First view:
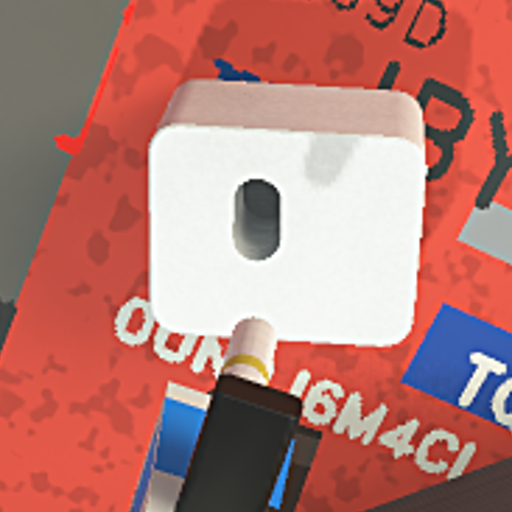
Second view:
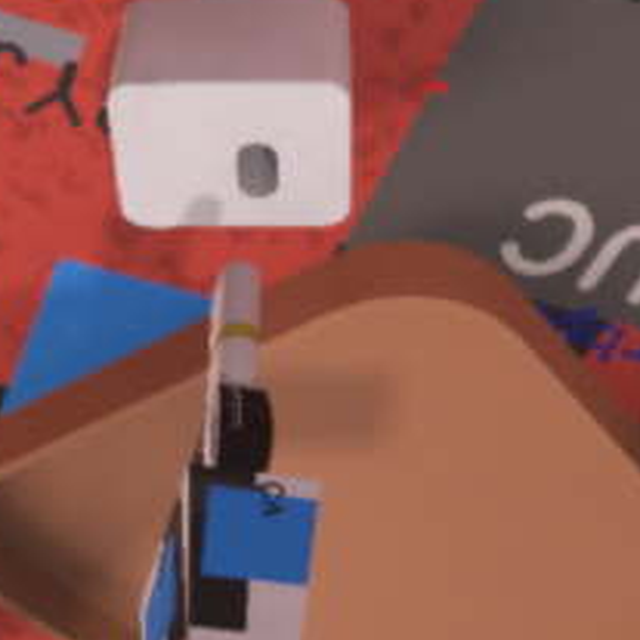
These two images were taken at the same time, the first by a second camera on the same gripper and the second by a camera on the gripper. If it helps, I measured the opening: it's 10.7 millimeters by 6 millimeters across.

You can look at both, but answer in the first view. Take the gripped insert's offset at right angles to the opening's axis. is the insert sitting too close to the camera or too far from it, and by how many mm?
too far from the camera, 5.0 mm
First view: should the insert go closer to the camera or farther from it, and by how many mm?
closer to the camera, 5.0 mm
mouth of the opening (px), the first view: [257, 220]
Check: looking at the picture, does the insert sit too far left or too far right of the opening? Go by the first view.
Too far right
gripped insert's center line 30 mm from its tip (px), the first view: [213, 492]
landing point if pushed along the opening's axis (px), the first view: [266, 261]
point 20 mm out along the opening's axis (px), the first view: [242, 282]
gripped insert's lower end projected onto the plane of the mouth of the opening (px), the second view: [246, 143]
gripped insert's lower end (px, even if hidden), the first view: [248, 354]
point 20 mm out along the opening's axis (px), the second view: [251, 272]
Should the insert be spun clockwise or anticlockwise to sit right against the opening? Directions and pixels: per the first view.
anticlockwise
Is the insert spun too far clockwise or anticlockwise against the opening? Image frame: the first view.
clockwise
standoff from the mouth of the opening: 27.4 mm
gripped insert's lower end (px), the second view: [236, 286]
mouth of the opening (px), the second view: [257, 170]
